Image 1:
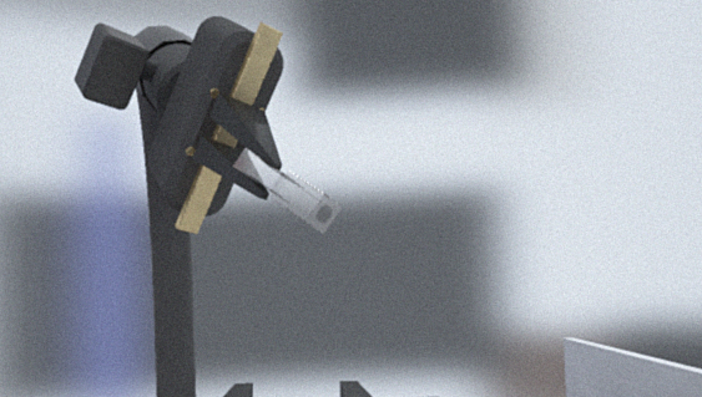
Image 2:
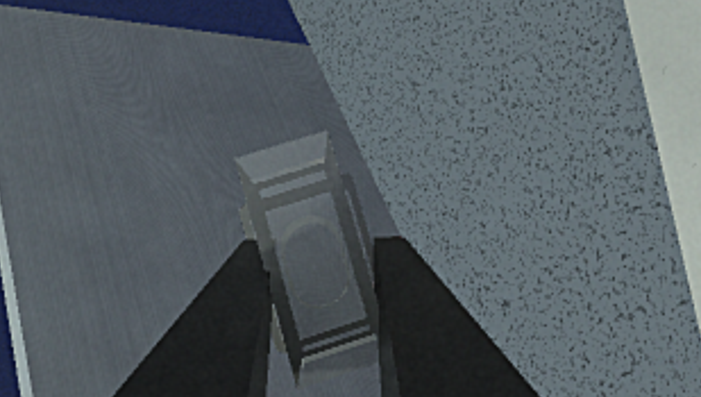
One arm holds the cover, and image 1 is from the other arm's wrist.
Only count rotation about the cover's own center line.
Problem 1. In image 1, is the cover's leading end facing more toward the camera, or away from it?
toward
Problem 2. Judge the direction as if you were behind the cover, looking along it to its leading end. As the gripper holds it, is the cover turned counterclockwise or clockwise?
counterclockwise
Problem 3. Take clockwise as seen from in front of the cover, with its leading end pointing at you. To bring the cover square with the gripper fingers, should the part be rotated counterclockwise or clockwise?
counterclockwise
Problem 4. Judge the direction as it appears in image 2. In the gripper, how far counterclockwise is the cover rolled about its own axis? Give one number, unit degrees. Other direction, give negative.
16
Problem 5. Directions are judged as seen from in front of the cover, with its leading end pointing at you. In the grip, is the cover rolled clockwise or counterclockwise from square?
clockwise
